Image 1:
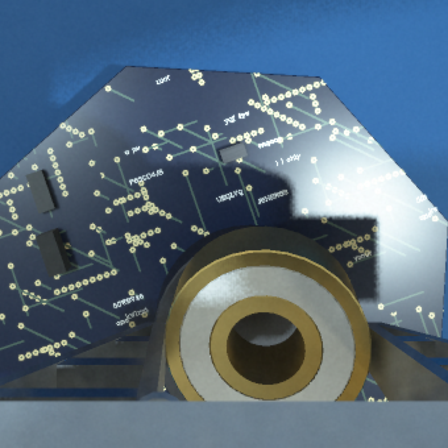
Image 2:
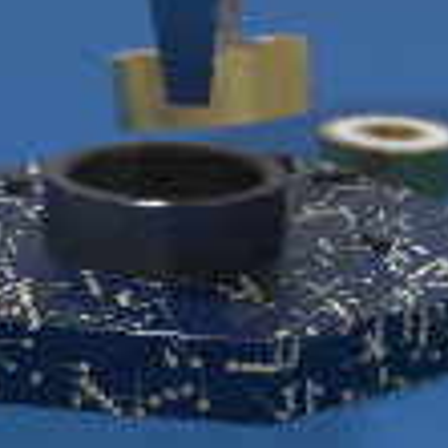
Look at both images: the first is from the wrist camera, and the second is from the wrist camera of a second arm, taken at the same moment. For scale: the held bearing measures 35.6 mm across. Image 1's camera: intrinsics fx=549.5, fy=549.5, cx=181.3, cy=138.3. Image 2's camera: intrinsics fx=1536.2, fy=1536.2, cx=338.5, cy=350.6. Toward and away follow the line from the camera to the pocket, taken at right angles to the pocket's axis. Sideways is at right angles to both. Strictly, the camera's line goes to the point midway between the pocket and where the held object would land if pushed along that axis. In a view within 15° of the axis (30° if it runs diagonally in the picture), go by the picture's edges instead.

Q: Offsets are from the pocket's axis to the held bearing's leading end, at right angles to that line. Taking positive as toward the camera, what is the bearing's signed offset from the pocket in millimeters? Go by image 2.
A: +0.8 mm
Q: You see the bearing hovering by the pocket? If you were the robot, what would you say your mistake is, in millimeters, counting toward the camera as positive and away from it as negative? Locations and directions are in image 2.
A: +0.8 mm
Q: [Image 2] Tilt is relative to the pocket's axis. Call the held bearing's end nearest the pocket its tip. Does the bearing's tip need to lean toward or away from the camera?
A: It needs to lean away from the camera.
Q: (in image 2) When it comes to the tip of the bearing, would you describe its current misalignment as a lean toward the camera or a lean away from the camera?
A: Toward
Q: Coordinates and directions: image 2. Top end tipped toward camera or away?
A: away
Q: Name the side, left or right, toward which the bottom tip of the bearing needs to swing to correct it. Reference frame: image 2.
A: left
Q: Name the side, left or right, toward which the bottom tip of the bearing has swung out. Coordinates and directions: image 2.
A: right
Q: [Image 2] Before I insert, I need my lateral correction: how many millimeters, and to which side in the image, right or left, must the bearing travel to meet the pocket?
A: 8.8 mm, left
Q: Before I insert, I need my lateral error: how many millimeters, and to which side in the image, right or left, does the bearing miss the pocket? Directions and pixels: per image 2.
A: 8.8 mm, right
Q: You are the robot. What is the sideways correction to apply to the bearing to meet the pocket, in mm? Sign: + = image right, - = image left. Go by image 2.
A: -8.8 mm
